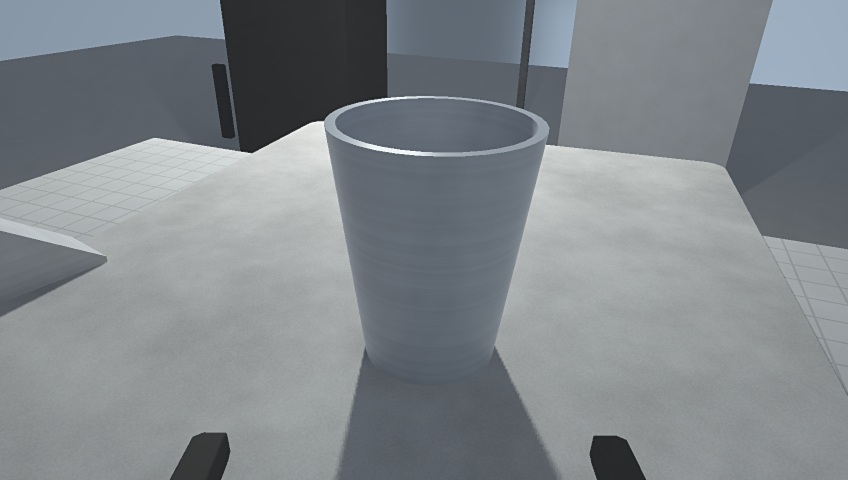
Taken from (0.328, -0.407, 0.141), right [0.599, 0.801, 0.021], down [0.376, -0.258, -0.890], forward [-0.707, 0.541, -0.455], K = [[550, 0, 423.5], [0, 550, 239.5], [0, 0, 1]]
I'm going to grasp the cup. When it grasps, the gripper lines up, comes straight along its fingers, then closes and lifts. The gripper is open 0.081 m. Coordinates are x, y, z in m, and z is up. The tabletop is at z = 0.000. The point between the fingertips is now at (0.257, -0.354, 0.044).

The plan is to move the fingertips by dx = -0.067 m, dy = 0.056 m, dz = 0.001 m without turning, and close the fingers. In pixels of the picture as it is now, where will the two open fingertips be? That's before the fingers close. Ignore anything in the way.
(317, 252) and (540, 255)

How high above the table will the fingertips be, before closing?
0.045 m

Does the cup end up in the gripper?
Yes

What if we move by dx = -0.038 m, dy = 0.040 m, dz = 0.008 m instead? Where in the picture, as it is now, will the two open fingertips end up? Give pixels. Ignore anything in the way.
(313, 285) and (578, 288)

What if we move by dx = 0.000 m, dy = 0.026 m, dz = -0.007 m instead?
(333, 414) and (651, 417)
